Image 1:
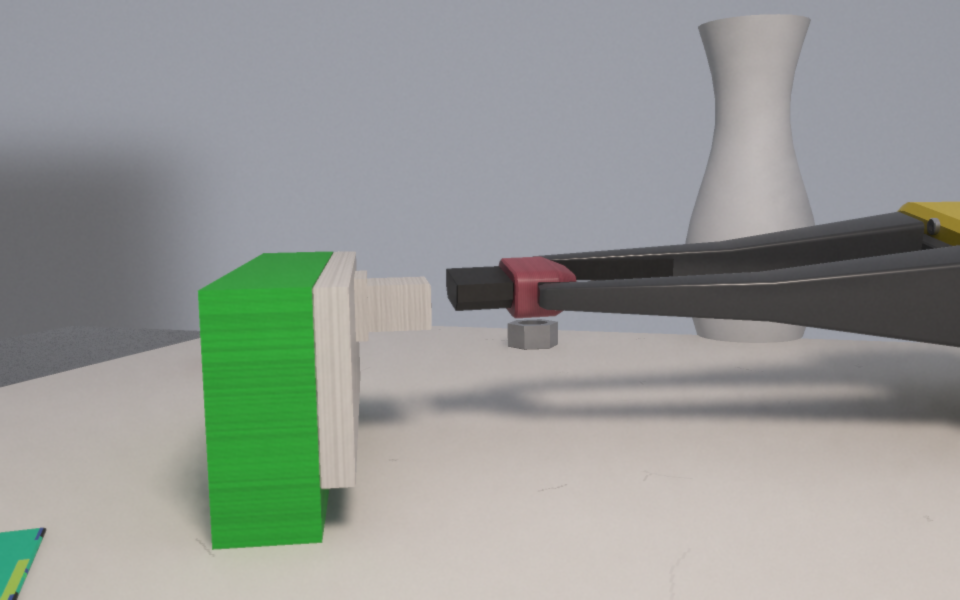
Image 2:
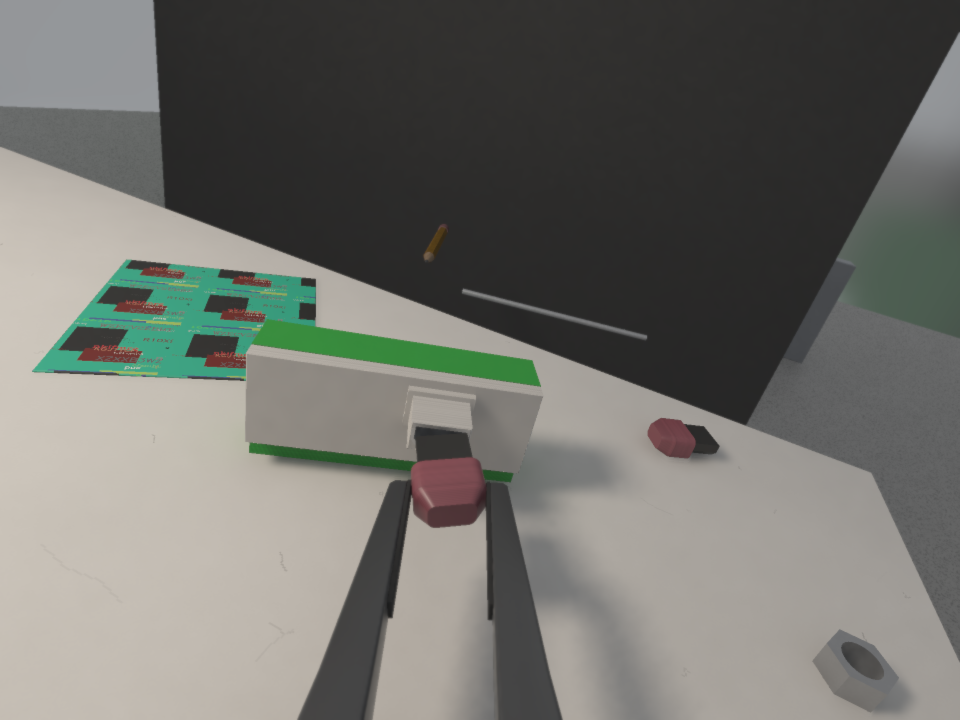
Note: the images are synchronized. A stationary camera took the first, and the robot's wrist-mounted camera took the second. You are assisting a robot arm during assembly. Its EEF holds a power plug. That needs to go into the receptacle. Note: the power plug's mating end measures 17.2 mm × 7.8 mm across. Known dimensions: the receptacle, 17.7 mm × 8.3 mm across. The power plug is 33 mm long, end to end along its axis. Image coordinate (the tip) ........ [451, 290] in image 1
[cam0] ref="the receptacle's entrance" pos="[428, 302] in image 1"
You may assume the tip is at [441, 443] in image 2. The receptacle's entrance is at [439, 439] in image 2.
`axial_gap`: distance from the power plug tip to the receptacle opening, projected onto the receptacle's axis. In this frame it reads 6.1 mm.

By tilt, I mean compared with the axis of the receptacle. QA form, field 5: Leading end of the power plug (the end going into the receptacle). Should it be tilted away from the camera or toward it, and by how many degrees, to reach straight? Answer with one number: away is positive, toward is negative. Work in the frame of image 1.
5°
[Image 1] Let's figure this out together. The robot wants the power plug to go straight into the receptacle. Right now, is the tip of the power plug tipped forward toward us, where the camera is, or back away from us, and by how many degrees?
Forward toward us, 5 degrees.
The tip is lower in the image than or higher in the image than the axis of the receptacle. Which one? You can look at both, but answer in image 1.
Higher
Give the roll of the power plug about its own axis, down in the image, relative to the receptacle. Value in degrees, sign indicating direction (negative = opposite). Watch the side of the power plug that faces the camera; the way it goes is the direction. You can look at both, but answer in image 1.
10
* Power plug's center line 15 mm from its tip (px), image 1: [505, 287]
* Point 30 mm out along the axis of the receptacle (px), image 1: [539, 298]
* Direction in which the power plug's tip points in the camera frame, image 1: [-0.98, 0.05, -0.19]
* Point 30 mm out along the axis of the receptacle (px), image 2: [440, 501]
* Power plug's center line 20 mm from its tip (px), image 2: [447, 484]
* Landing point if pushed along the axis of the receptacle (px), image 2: [441, 432]
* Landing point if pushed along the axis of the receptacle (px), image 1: [428, 291]
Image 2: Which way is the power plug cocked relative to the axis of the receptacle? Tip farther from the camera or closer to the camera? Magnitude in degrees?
0°
